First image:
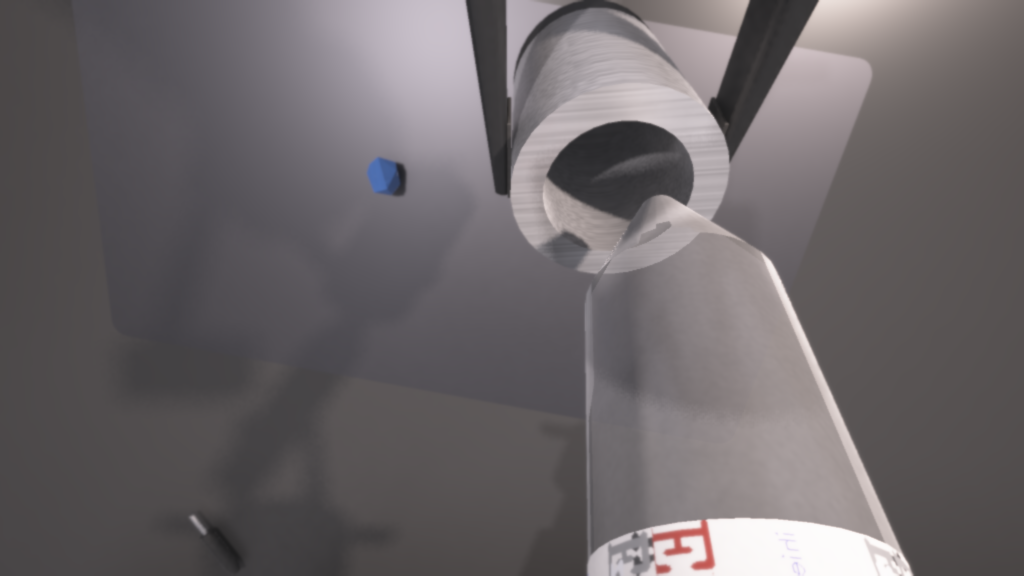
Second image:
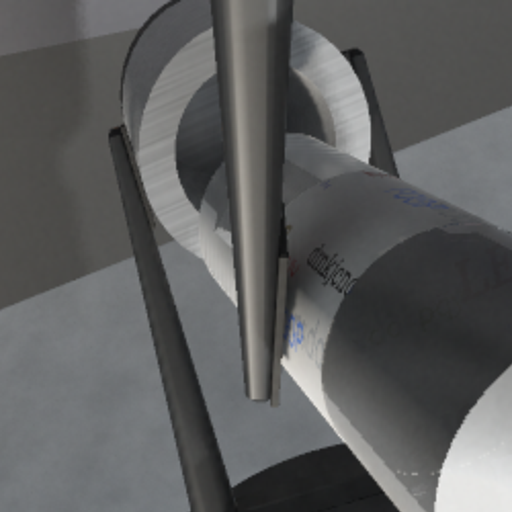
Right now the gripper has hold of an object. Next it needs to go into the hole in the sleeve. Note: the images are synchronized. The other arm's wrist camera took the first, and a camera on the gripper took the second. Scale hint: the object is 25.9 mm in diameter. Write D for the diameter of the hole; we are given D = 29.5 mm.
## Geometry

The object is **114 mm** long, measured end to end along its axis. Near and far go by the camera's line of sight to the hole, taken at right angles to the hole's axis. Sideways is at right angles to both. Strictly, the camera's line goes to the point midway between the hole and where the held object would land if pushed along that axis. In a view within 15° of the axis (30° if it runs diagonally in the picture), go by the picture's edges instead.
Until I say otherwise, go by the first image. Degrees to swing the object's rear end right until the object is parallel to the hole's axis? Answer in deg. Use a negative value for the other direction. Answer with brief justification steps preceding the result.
Tip at (658, 210)
50 mm back along its center line: (717, 497)
If it were straight, that would be at (767, 494)
The difference has a component of 48.7 px left
At about 10.74 px/mm, that's 48.7 / 10.74 = 4.5 mm
Its rear end leans asin(4.5 / 50) = 5° that way, so its tip points right
So: 5
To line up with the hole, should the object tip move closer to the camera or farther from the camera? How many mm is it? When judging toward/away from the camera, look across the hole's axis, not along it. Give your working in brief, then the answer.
The first image: tip at (658, 210), hole at (617, 192)
The second image: tip at (245, 195), hole at (256, 151)
Let g be the gap along the axis, d the offset away from the first image's camera, and s the offset to the right in the first image
s ≈ 5.9 mm
In the first image it looks 5.2 mm out along the axis: 0.54 g + 0.84 d - 0.05 s = 5.2
In the second image it looks 4.0 mm out along the axis: 0.25 g - 0.97 d - 0.01 s = 4.0
Solving: g = 11.9 mm, d = -1.1 mm
So: farther, 1.1 mm
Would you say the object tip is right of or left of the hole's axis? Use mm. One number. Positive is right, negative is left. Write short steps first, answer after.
Tip at (658, 210), hole at (617, 192)
Gap along the axis ≈ 11.8 mm
Pushed straight in, it lands at (645, 176)
Its miss has a component of 31.7 px right
Scale that way ≈ 5.34 px/mm
Offset = 31.7 / 5.34 = 5.9 mm
So: 5.9
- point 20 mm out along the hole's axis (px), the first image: (635, 255)
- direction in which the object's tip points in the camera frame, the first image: [0.10, -0.69, 0.72]
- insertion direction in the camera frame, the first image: [0.01, -0.67, 0.74]
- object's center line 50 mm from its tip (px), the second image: (334, 268)
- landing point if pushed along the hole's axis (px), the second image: (234, 179)
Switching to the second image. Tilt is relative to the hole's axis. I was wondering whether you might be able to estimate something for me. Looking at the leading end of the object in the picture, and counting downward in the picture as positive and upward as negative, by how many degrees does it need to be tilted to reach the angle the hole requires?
-3°
